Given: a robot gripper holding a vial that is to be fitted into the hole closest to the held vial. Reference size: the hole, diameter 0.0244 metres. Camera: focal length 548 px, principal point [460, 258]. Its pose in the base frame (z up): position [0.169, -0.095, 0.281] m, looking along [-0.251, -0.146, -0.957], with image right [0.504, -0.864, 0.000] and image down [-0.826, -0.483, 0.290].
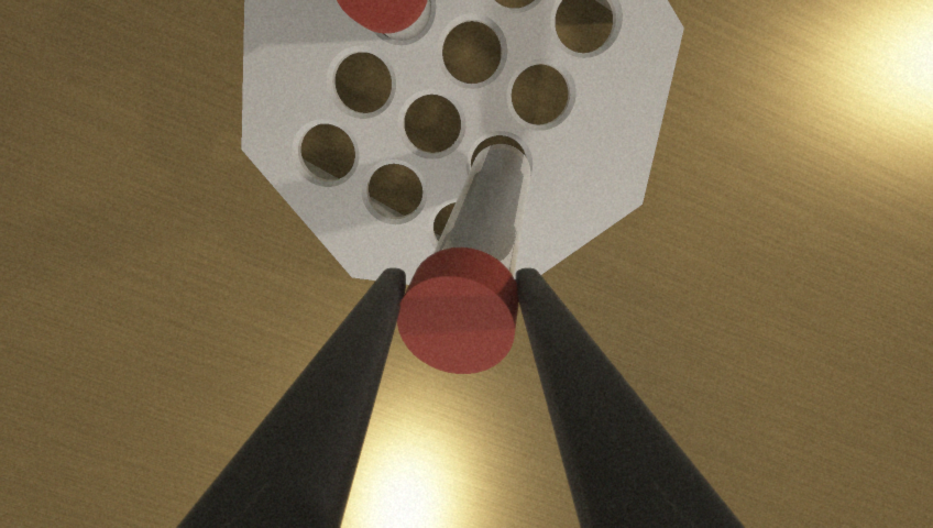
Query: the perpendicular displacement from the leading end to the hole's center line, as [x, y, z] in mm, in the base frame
[0.9, 0.4, 0.0]

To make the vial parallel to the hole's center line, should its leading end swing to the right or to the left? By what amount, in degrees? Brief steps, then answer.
Leading end at [501, 171]
50 mm back along its center line: [485, 225]
If it were straight, that would be at [512, 193]
The difference has a component of 26.2 px to the left
At about 3.14 px/mm, that's 26.2 / 3.14 = 8.3 mm
Its back end leans asin(8.3 / 50) = 10° that way, so its leading end points to the right
So: Left, 10°

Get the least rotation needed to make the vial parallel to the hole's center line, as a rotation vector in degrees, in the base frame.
[2, 16, 0]

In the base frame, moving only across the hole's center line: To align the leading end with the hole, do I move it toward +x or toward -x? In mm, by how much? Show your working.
Move to the right ≈ 0.1 mm, along [0.50, -0.86, 0.00]
Move toward the bottom of the picture ≈ -0.9 mm, along [-0.86, -0.50, 0.00]
x: 0.1 × 0.5 + -0.9 × -0.86 = 0.8 mm
So: +x, 0.8 mm

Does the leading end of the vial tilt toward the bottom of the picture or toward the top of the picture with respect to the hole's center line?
Up

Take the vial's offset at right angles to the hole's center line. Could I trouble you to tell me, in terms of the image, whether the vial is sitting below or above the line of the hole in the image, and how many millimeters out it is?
Below, 0.9 mm

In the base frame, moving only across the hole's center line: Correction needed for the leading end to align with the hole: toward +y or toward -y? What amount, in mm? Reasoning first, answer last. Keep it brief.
Move to the right ≈ 0.1 mm, along [0.50, -0.86, 0.00]
Move toward the bottom of the picture ≈ -0.9 mm, along [-0.86, -0.50, 0.00]
y: 0.1 × -0.86 + -0.9 × -0.5 = 0.4 mm
So: +y, 0.4 mm
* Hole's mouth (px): [499, 164]
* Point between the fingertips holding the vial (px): [460, 280]
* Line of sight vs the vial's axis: 21°
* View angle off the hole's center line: 8°
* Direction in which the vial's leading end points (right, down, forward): [0.17, -0.48, 0.86]
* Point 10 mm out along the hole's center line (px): [501, 168]
